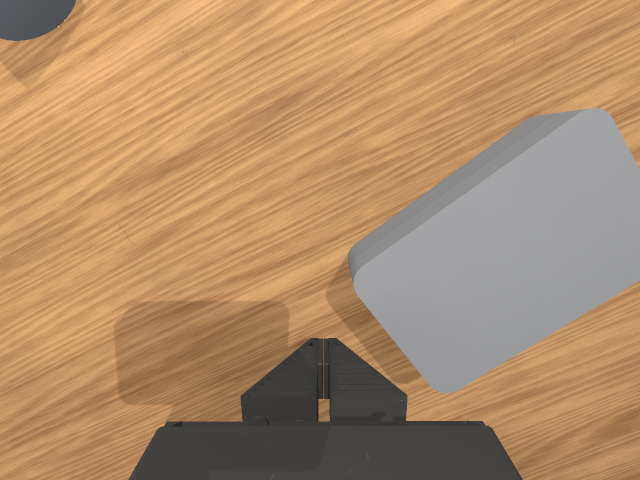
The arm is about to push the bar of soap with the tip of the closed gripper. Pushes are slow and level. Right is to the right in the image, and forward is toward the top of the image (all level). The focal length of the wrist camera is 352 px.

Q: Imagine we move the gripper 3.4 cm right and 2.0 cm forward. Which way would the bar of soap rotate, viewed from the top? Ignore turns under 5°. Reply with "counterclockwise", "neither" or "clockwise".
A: neither

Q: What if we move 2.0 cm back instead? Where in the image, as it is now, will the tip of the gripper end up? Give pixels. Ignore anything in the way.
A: (323, 395)

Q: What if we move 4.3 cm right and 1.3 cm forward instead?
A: (429, 326)

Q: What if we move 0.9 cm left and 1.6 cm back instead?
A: (302, 387)
